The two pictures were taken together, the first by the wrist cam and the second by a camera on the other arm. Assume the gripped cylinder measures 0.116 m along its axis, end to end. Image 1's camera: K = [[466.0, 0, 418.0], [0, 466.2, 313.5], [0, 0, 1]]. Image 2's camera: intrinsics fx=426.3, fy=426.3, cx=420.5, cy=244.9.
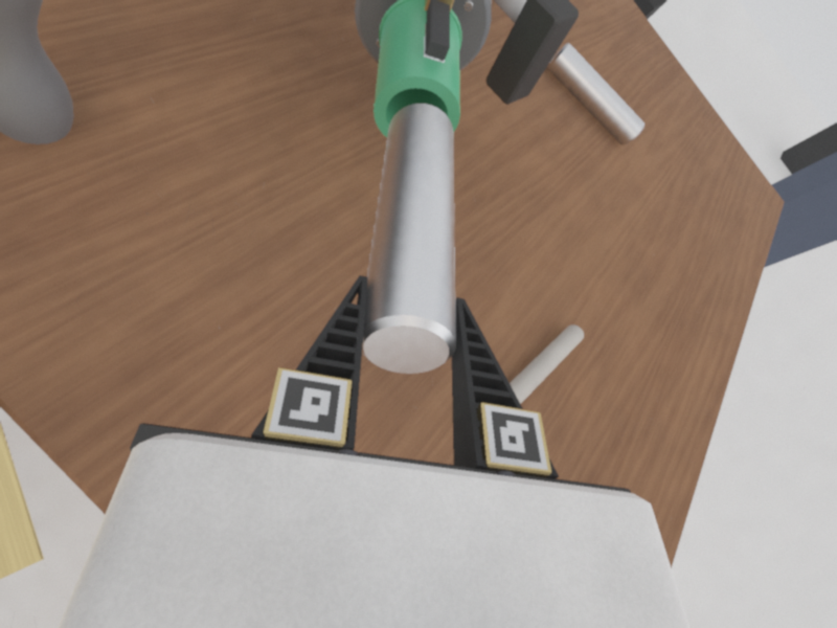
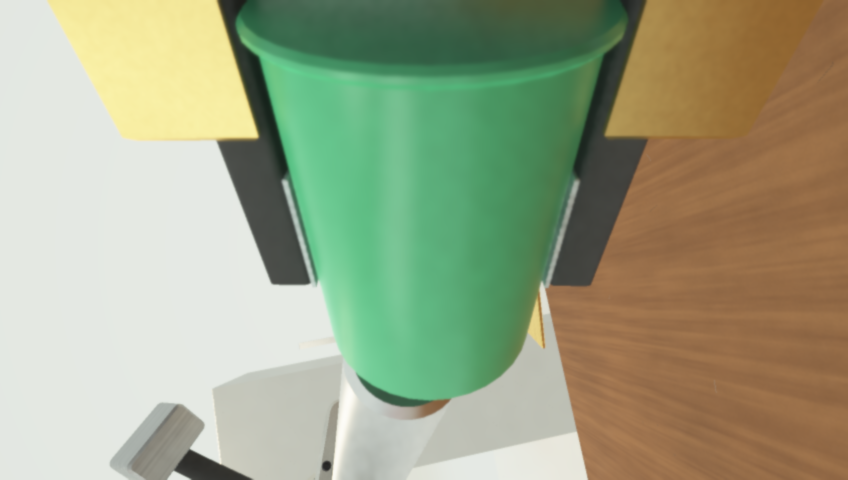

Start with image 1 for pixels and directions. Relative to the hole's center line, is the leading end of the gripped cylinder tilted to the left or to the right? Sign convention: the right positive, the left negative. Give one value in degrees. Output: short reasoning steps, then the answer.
Leading end at [421, 132]
50 mm back along its center line: [416, 204]
If it were straight, that would be at [417, 223]
The difference has a component of 2.2 px to the left
At about 2.59 px/mm, that's 2.2 / 2.59 = 0.8 mm
Its tail end leans asin(0.8 / 50) = 1° that way, so its leading end points to the right
So: 1
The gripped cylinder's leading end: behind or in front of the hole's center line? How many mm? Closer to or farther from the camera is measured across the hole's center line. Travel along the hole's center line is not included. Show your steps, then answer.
Image 1: leading end at [421, 132], hole at [416, 115]
Image 2: leading end at [405, 355], hole at [429, 308]
Let g be the gap along the axis, d the offset away from image 1's camera, and s the offset to the right in image 1
s ≈ 2.2 mm
In image 1 it looks 6.9 mm out along the axis: 0.65 g + 0.76 d - 0.01 s = 6.9
In image 2 it looks -5.8 mm across the axis (right is positive): 0.96 d - 0.28 s = -5.8
Solving: g = 17.0 mm, d = -5.4 mm
So: 5.4 mm in front
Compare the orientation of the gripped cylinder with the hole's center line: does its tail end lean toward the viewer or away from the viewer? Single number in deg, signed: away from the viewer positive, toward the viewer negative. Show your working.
Leading end at [421, 132]
50 mm back along its center line: [416, 204]
If it were straight, that would be at [417, 223]
The difference has a component of 16.6 px toward the viewer
At about 1.65 px/mm, that's 16.6 / 1.65 = 10.1 mm
Its tail end leans asin(10.1 / 50) = 12° that way, so its leading end points away from the viewer
So: -12
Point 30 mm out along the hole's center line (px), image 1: [414, 163]
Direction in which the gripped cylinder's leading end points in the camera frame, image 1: [0.04, -0.78, 0.62]
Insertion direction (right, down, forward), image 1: [0.03, -0.89, 0.45]
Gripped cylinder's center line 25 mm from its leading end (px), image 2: [391, 397]
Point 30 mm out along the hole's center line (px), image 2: [429, 380]
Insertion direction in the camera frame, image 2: [-0.01, -0.73, -0.69]
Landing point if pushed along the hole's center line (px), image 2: [402, 310]
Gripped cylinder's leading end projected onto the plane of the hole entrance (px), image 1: [422, 106]
